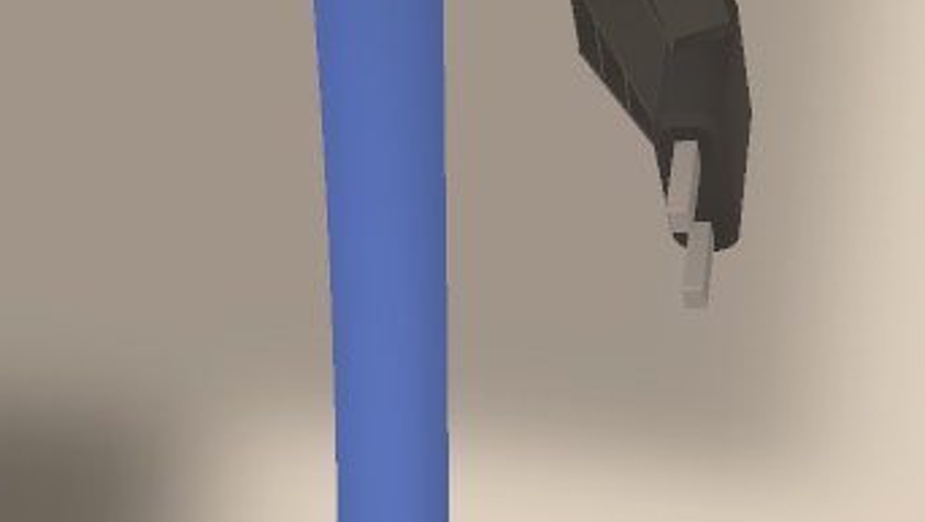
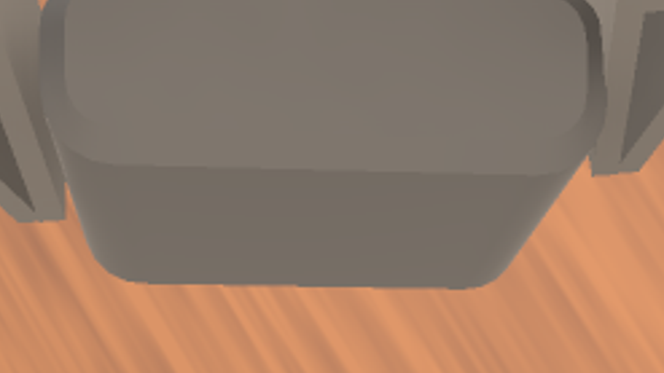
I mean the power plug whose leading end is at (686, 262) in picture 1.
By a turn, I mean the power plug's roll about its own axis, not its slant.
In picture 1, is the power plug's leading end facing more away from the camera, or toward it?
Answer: toward
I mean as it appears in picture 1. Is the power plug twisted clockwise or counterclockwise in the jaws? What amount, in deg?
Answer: counterclockwise, 4°
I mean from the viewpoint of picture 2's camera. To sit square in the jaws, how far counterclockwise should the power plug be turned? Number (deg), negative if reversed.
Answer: 4
